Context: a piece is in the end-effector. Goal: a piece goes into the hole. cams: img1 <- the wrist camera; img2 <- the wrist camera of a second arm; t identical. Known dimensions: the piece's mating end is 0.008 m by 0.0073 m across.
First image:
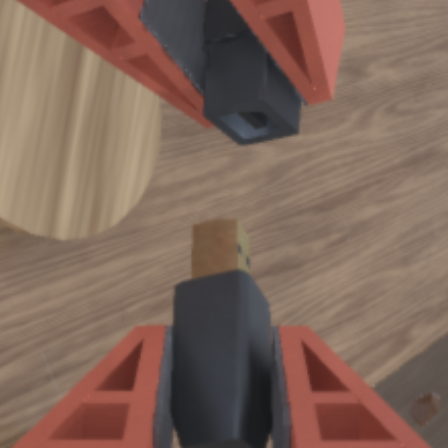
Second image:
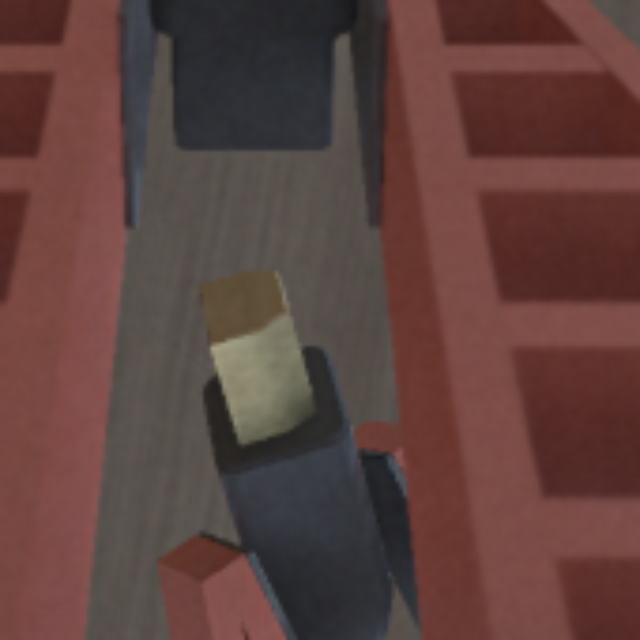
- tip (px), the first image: [222, 232]
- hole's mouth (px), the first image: [251, 124]
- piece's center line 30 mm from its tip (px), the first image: [222, 398]
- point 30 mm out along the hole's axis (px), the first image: [235, 288]
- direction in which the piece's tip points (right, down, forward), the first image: [0.00, -0.83, 0.55]
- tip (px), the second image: [243, 301]
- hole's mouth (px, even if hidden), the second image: [253, 89]
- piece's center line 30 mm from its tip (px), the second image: [314, 545]
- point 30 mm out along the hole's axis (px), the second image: [253, 325]
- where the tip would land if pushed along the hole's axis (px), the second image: [242, 125]
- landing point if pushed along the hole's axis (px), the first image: [234, 114]
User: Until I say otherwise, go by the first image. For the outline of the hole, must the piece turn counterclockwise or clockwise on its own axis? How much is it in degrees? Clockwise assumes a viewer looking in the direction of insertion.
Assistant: counterclockwise, 10.5°
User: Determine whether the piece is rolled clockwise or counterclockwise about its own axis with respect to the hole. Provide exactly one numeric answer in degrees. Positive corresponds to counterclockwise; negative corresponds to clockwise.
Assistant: -10.5
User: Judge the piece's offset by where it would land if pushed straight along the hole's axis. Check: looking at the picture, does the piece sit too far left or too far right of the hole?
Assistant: Too far left
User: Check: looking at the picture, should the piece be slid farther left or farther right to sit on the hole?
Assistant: Farther right
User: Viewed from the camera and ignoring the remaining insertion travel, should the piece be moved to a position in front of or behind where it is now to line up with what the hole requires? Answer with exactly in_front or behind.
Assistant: behind
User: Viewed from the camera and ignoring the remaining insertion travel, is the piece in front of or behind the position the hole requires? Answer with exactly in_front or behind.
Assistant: in_front
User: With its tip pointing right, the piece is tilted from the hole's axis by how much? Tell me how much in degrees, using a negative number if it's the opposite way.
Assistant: -4.7
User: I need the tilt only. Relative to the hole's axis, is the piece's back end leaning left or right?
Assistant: right
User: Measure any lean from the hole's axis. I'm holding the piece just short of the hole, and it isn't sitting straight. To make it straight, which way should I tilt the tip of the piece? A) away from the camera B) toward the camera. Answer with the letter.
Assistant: B
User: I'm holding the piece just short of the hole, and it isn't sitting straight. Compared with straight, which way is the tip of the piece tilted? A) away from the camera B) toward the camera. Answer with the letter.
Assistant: A
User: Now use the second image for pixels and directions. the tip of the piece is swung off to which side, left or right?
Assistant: left
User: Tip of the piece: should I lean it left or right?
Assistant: Right.
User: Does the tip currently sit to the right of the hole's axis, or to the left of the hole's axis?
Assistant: left
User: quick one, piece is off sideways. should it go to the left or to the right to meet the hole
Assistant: to the right
